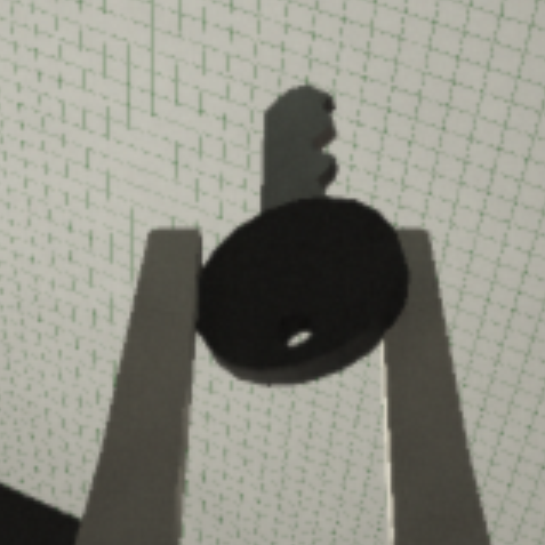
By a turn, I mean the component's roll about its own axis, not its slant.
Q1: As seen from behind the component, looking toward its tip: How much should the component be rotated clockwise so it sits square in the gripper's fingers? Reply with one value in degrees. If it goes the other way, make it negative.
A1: 18
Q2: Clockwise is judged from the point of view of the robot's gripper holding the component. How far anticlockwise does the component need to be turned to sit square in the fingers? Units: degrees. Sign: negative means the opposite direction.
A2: -18
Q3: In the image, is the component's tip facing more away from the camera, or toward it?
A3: away
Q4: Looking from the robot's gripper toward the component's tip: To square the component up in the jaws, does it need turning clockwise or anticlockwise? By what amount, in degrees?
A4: 18° clockwise
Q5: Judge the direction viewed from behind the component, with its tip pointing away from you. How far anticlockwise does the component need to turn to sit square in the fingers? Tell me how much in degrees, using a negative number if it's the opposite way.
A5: -18
